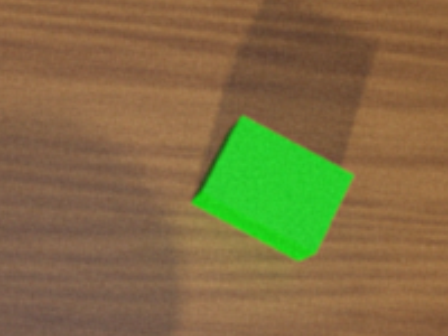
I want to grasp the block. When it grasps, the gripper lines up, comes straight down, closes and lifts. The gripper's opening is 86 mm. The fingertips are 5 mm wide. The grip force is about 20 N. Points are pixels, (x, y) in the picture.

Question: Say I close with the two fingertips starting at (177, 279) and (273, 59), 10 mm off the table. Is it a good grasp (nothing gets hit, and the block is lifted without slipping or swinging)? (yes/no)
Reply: yes
